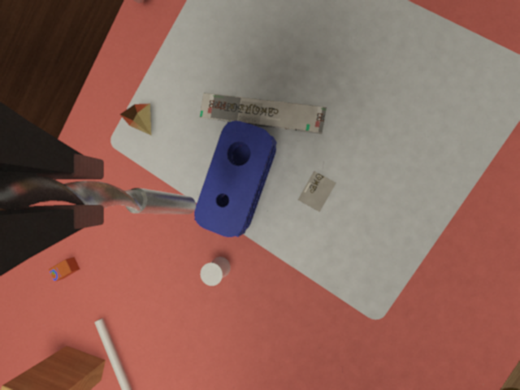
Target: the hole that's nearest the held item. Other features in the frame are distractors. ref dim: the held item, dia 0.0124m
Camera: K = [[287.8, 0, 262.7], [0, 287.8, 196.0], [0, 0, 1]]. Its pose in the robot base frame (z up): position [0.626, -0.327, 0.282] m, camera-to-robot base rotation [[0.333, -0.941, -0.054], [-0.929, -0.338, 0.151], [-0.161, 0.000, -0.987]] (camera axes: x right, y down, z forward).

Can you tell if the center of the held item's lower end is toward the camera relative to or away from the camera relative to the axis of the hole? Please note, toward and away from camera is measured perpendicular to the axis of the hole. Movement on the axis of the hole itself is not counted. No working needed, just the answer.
away

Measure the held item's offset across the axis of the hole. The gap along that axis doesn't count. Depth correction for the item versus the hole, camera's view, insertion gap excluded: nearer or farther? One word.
nearer

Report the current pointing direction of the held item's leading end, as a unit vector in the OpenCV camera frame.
[0.20, 0.07, 0.98]

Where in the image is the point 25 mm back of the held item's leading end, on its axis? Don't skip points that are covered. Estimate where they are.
[168, 203]

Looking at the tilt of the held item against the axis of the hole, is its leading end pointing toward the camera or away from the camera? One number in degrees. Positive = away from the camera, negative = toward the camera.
-2

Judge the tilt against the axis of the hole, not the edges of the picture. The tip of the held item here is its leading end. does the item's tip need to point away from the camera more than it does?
yes

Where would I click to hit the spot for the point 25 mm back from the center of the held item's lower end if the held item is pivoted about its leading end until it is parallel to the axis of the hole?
[170, 206]

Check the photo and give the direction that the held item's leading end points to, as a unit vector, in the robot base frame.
[-0.06, -0.06, -1.00]

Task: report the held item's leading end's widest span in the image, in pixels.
15

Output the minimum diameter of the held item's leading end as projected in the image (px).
14

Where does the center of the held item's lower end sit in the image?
[188, 205]

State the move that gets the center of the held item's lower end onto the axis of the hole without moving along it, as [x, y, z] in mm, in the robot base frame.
[3.3, -2.1, 0.0]

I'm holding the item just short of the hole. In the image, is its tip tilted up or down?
Down

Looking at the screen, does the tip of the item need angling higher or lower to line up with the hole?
Higher

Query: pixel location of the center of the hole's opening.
[222, 200]

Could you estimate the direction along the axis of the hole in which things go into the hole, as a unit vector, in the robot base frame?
[0.00, 0.00, -1.00]

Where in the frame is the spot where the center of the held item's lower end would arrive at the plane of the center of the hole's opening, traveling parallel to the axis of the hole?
[219, 203]

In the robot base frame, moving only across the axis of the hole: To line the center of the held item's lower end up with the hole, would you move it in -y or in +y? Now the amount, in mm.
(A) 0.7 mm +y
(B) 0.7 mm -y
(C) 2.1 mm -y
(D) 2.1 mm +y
C

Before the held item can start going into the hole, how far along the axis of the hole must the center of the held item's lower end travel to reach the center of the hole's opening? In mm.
Hard to tell from this far: probably 61 to 88 mm. A closer look would settle it.
